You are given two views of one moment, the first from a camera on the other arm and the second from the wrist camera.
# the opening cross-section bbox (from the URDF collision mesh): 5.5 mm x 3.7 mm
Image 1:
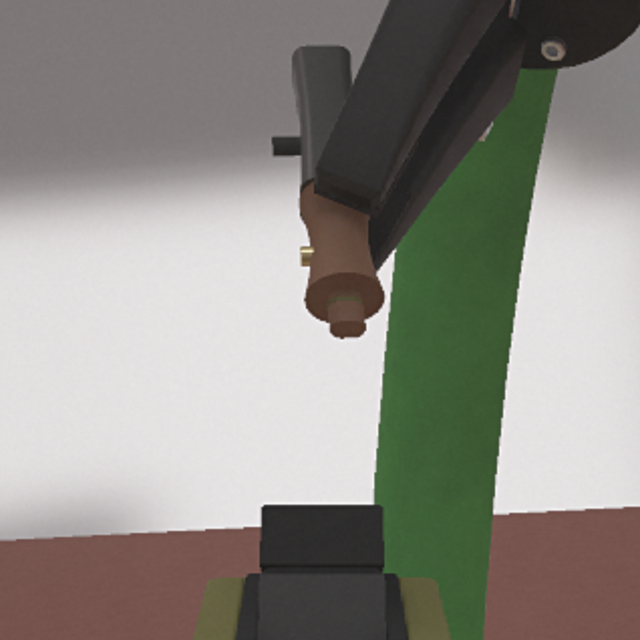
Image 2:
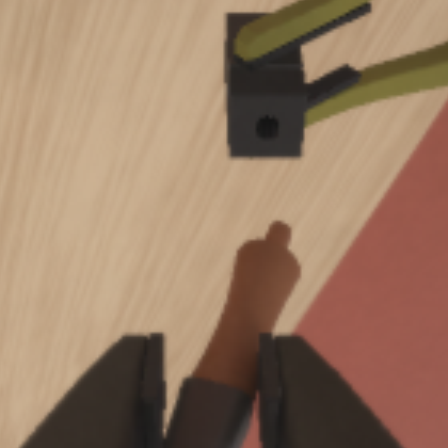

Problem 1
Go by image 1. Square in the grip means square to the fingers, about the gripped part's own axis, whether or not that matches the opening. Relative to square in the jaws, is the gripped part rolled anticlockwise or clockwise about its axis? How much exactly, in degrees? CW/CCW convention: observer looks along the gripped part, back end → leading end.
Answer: 2° anticlockwise
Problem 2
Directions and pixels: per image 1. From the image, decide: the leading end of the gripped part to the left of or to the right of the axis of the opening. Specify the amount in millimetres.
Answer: 3.6 mm right
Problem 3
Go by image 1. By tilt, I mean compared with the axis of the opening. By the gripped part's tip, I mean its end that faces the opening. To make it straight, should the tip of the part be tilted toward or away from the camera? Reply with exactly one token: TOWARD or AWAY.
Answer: AWAY
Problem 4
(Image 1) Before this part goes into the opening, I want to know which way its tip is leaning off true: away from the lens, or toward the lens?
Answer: Toward the lens
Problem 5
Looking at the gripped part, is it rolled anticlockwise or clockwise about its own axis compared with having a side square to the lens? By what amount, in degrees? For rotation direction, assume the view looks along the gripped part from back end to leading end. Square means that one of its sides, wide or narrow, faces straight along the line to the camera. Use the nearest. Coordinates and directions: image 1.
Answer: 7° anticlockwise
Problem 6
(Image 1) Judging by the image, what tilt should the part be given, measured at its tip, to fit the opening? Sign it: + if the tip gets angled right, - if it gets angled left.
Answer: -3°
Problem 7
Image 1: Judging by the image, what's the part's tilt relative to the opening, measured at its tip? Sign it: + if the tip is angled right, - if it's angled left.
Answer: 3°
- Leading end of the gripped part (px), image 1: (347, 329)
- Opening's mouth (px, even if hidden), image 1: (322, 520)
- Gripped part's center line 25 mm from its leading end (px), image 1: (337, 223)
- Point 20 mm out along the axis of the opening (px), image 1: (322, 380)
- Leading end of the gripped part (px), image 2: (280, 232)
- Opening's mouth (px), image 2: (267, 128)
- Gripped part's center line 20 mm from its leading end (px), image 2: (241, 338)
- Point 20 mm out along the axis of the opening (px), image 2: (275, 210)
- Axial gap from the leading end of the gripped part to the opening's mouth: 27.9 mm
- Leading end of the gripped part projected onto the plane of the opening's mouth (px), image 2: (268, 112)
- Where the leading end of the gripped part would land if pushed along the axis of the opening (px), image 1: (350, 520)
